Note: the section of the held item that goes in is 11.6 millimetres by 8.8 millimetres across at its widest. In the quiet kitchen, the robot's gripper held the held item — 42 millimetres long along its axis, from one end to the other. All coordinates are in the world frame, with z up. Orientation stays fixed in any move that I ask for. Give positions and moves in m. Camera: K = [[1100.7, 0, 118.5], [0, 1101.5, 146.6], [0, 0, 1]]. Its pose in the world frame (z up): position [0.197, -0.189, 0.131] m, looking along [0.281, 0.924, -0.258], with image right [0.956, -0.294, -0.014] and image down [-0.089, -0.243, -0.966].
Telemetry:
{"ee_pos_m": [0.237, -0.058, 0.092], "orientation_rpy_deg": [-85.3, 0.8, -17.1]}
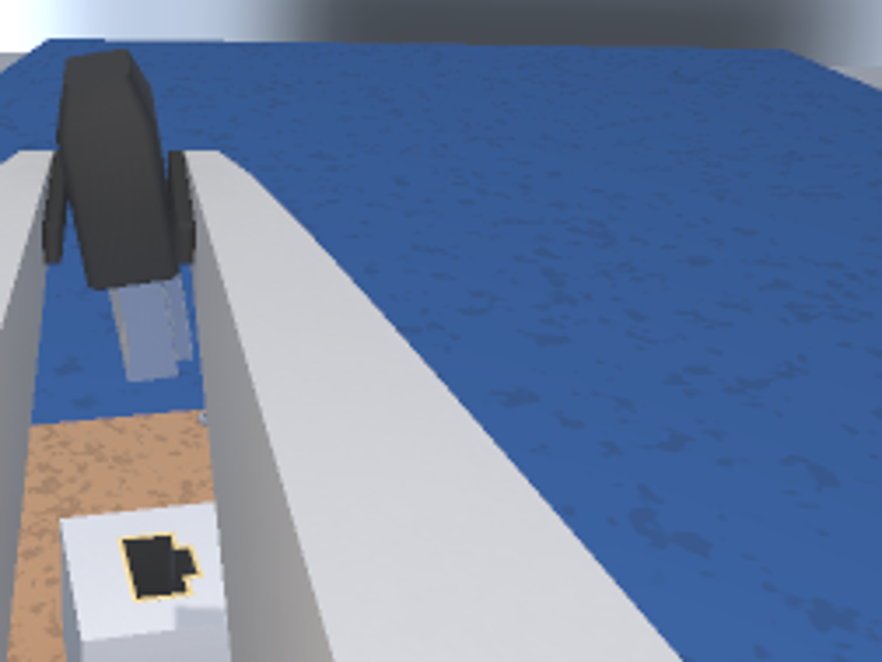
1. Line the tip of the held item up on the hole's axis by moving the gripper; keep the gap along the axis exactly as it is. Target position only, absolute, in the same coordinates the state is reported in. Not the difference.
[0.238, -0.058, 0.092]
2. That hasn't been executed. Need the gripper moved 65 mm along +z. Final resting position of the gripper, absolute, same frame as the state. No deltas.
[0.237, -0.058, 0.157]
